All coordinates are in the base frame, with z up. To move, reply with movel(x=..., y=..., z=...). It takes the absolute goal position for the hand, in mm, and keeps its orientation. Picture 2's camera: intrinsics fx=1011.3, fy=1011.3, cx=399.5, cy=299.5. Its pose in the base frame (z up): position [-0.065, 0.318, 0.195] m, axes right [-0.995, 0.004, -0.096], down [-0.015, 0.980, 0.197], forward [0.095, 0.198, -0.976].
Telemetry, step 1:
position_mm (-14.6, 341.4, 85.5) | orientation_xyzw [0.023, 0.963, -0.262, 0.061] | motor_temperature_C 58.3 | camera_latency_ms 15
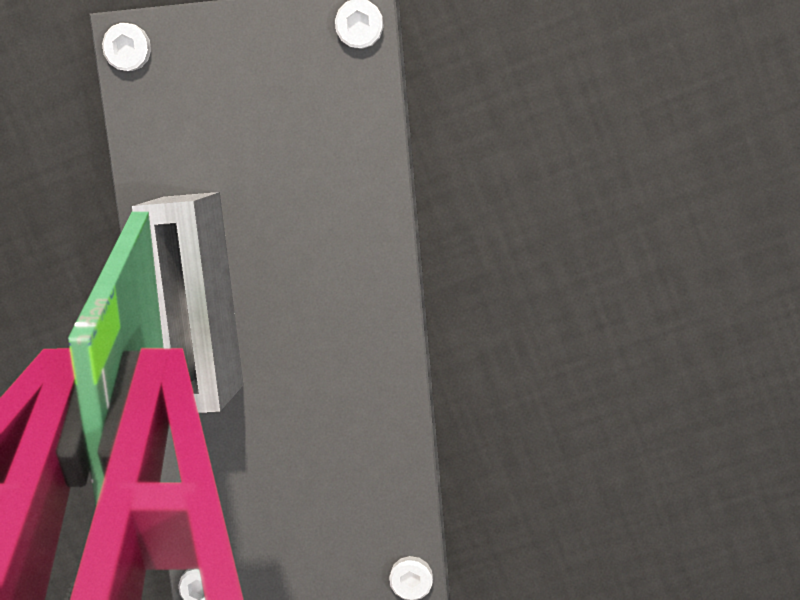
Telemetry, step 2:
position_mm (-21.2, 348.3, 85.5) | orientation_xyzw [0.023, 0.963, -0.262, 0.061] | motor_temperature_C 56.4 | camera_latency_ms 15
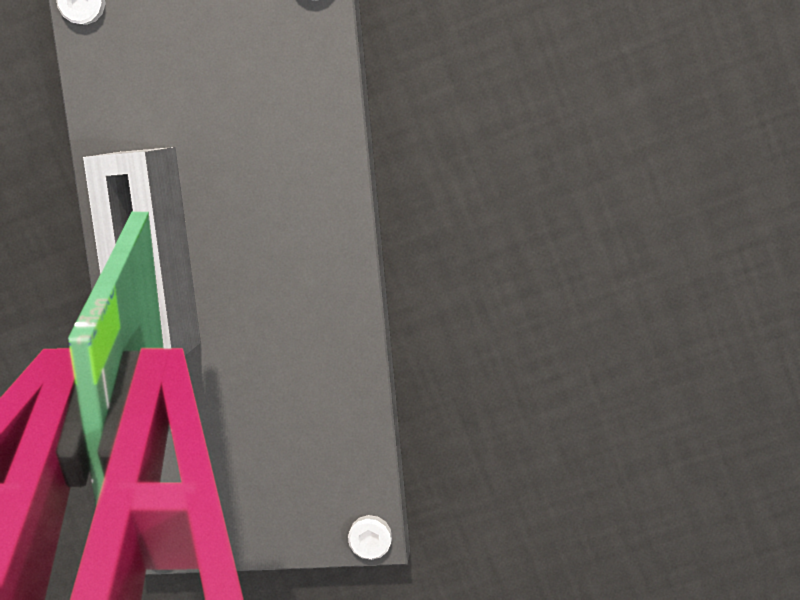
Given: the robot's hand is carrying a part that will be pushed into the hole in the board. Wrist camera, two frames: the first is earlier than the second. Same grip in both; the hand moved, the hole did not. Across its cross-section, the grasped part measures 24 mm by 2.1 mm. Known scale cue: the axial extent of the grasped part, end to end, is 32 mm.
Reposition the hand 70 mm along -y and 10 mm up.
movel(x=-21.2, y=278.3, z=95.5)
